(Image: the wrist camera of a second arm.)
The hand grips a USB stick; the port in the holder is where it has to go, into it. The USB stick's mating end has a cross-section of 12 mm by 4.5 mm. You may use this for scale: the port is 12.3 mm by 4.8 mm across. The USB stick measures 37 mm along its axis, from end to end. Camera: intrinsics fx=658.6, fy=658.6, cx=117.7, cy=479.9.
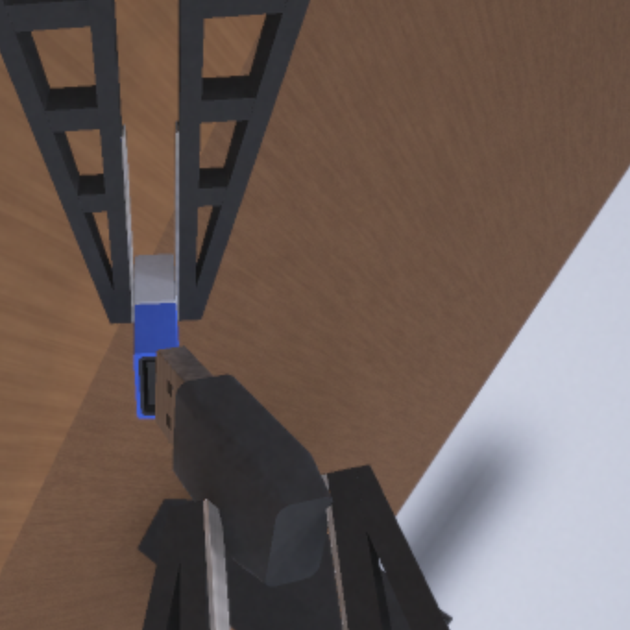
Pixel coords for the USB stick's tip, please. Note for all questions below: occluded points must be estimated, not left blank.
[169, 384]
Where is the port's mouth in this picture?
[157, 387]
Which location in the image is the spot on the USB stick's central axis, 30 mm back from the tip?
[266, 504]
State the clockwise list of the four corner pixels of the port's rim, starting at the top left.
[141, 359], [171, 358], [171, 412], [144, 413]
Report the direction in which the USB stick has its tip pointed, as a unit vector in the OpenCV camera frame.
[-0.31, -0.56, 0.77]
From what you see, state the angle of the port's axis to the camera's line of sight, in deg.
43 degrees
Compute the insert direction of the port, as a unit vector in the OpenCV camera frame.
[0.02, -0.78, 0.63]
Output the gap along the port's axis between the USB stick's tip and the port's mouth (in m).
0.0102 m
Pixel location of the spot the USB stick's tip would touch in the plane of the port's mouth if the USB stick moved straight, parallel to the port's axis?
[167, 340]
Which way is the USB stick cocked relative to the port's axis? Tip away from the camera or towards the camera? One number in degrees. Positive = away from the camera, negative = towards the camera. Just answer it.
13
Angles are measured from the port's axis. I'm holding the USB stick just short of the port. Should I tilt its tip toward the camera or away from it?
Toward the camera.
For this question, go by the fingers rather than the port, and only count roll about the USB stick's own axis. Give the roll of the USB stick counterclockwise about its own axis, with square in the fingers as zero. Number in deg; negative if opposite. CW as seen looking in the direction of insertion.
-30
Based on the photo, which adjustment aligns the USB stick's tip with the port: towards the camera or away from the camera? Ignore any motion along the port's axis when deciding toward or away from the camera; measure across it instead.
Away
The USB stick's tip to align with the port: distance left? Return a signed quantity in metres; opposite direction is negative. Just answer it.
0.0019
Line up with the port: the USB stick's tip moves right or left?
Left
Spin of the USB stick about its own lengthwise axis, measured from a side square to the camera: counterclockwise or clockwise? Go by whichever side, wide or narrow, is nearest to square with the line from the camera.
Clockwise
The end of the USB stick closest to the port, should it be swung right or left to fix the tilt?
It should be swung right.
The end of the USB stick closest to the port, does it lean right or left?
It leans left.
